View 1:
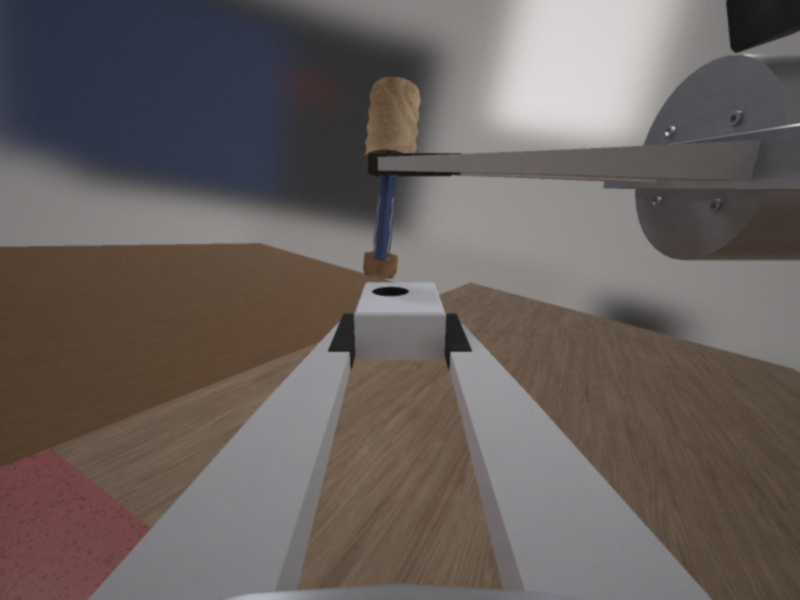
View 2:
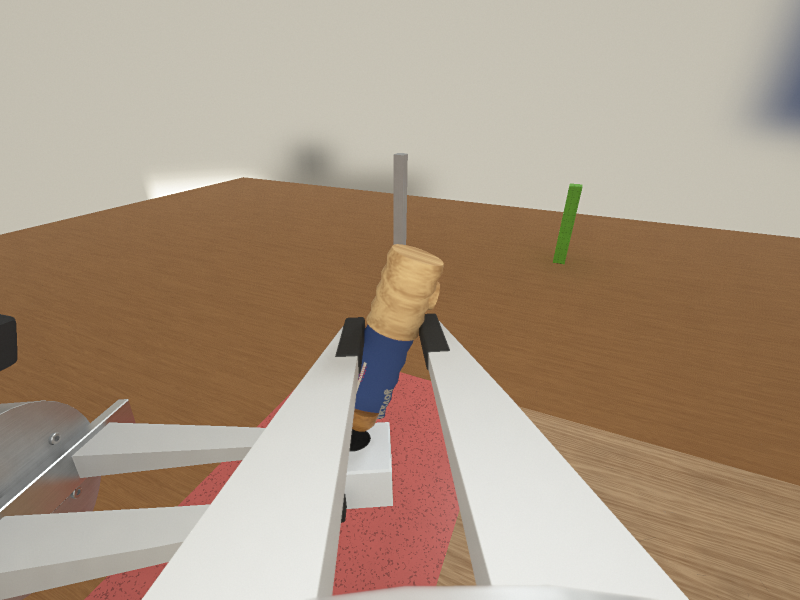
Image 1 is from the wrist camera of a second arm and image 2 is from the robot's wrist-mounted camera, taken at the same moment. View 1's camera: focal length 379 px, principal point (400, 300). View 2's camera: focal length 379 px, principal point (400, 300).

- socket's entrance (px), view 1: (390, 291)
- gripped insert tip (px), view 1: (379, 276)
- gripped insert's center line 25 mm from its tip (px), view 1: (384, 215)
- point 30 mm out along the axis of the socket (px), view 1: (389, 213)
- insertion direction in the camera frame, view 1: [0.00, 0.96, 0.29]
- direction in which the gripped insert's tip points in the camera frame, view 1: [-0.09, 0.99, -0.06]
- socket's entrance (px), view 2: (353, 439)
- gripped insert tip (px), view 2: (358, 421)
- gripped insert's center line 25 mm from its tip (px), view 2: (375, 373)
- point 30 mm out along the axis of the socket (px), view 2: (347, 375)
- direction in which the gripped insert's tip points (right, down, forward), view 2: [-0.31, 0.88, 0.35]
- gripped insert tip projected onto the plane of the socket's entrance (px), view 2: (359, 432)
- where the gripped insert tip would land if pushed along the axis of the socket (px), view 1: (379, 289)

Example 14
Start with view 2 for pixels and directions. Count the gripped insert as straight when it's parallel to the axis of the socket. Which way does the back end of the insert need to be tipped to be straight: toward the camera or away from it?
The back end needs to be tipped away from the camera.

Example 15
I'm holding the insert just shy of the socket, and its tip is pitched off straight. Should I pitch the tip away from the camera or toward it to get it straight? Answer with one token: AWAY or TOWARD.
TOWARD

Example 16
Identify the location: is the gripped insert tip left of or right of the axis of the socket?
right

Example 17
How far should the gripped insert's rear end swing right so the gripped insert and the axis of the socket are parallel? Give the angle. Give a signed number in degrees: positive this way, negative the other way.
-19

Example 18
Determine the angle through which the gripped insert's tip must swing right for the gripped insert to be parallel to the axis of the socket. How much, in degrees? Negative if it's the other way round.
19

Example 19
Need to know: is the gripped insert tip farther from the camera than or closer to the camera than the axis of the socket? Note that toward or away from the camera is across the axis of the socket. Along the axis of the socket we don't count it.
farther

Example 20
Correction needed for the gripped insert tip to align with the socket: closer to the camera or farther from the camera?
closer
